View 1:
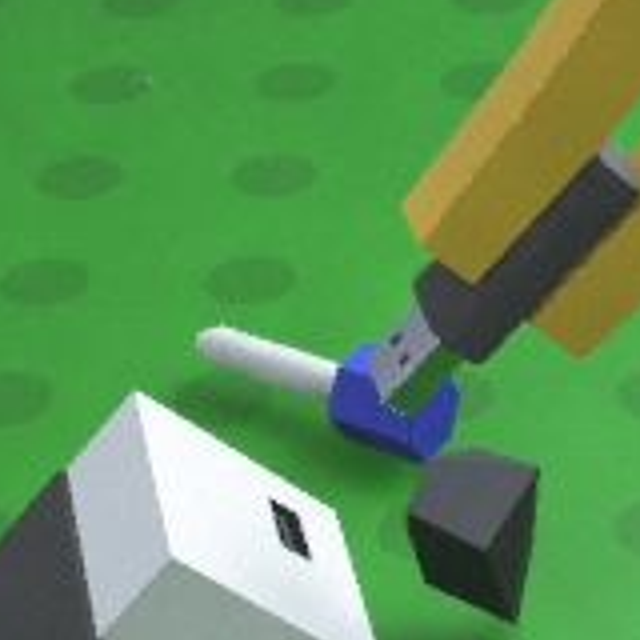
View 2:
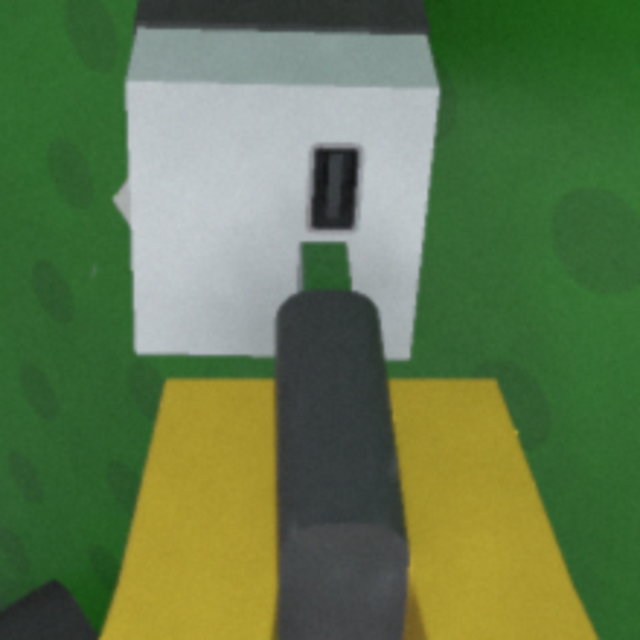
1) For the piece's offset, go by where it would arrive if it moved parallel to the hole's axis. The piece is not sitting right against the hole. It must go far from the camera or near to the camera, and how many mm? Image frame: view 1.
Near to the camera, by 0.6 mm.
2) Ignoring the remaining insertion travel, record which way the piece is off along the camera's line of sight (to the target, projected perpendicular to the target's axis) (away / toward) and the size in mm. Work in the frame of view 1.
Away, 0.6 mm
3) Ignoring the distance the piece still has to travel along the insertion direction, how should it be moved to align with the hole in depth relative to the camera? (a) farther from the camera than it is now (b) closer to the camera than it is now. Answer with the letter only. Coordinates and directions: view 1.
b
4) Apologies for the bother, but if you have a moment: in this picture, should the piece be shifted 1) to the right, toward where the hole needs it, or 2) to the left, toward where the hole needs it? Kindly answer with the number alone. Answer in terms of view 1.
1
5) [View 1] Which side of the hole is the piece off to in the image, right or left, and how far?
Left, 3.1 mm
